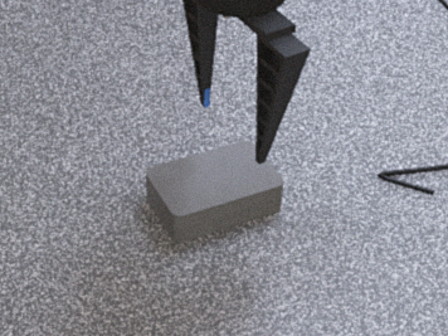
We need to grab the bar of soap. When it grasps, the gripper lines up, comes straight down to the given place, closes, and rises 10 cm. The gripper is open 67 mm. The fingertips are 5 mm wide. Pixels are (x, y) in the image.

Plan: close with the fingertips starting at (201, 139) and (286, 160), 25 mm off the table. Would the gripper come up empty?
Yes.
